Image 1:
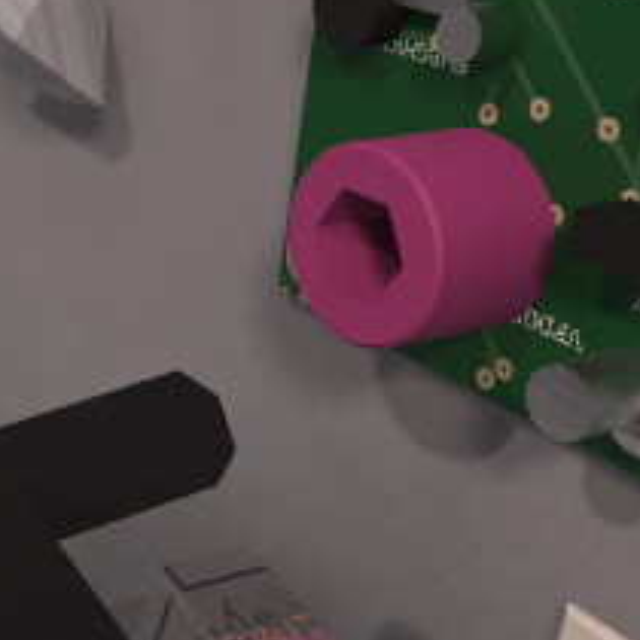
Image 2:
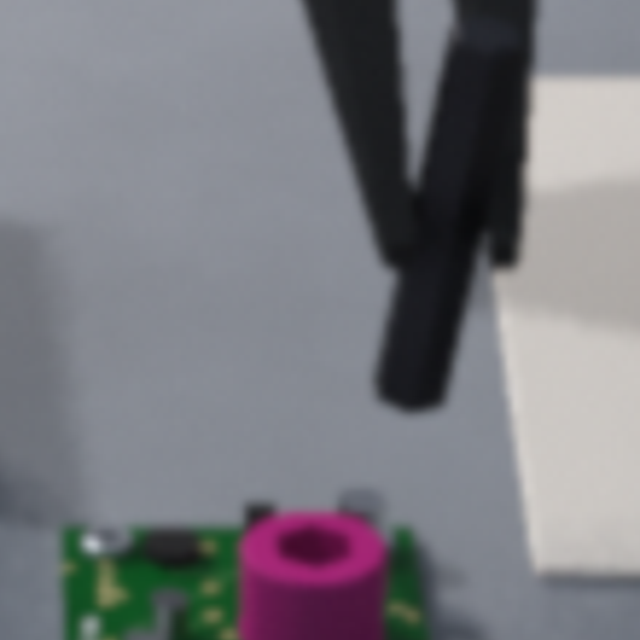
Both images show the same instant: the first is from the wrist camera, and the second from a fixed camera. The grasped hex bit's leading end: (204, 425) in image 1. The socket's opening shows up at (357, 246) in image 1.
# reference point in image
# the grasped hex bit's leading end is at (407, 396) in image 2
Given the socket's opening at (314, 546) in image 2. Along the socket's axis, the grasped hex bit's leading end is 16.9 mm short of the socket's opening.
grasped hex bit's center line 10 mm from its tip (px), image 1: (87, 464)
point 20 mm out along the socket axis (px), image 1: (147, 282)
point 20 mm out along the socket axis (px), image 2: (319, 391)
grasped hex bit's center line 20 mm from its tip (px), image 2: (441, 245)
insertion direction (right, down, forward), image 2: [0.00, 0.91, 0.42]
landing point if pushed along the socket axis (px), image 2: (402, 525)
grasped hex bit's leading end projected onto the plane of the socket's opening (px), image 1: (378, 387)
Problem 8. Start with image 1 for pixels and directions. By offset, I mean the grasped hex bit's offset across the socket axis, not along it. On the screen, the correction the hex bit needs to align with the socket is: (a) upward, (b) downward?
(a) upward
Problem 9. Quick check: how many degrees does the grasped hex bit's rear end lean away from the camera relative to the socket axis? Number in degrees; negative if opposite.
+7
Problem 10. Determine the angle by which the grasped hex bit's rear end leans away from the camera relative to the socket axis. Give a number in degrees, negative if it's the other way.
+7
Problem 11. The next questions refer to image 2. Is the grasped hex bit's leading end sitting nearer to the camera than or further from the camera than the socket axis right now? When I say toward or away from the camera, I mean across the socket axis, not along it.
further
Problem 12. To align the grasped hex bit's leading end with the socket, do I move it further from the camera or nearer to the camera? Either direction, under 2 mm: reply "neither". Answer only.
nearer
